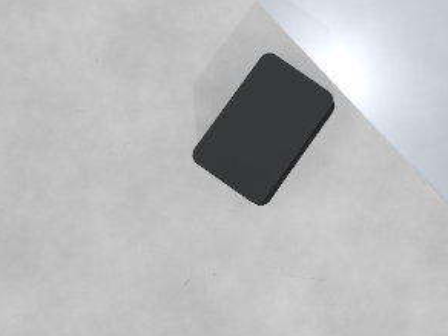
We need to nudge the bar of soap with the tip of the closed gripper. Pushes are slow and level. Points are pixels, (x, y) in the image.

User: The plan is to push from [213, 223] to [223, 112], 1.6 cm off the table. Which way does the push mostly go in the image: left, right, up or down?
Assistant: up

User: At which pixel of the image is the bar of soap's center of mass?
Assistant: [265, 130]

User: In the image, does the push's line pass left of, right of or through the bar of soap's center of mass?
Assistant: Left of it

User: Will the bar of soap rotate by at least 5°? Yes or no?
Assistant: Yes
